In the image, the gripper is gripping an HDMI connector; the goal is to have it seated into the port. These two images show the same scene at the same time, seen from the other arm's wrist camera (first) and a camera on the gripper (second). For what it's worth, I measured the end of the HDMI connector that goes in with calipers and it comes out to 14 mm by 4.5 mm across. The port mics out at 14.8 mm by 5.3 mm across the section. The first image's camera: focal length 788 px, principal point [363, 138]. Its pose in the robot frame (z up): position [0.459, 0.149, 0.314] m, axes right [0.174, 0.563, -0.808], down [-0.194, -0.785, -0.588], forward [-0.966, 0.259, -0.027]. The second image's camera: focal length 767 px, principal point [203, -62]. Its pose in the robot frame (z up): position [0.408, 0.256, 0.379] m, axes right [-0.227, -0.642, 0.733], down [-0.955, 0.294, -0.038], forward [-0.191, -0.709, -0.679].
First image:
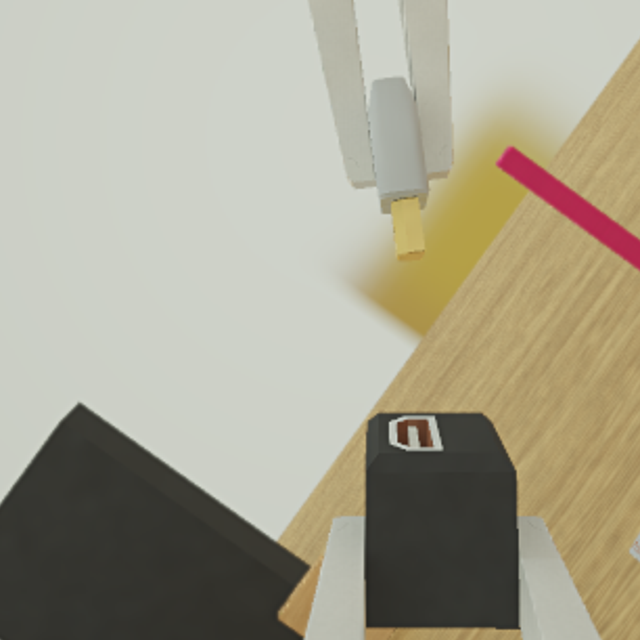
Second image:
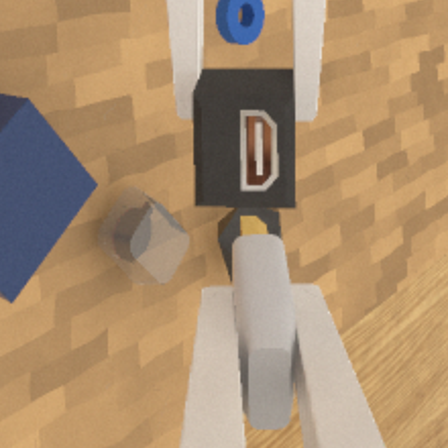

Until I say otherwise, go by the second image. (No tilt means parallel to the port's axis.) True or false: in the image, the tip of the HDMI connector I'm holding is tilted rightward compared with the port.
False
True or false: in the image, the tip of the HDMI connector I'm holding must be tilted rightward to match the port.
True
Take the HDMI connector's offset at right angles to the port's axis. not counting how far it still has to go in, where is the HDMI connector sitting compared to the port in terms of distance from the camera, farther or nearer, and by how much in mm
farther, 8 mm
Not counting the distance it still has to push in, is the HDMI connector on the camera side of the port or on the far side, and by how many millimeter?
On the far side, 8 mm.
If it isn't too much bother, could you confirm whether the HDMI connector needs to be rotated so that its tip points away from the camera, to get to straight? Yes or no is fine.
Yes
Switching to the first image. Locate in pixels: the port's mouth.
[413, 432]
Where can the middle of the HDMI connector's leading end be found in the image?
[410, 257]
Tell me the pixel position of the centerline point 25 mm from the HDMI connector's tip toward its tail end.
[391, 114]
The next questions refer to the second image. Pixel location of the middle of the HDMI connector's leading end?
[253, 249]
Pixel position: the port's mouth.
[258, 150]
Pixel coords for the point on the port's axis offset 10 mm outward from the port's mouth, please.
[257, 169]
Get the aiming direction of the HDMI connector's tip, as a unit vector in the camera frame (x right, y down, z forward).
[-0.01, -0.26, 0.97]
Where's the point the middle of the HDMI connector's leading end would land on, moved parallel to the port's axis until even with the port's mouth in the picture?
[258, 188]
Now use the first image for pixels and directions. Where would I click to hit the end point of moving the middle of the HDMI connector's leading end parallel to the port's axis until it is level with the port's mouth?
[412, 417]
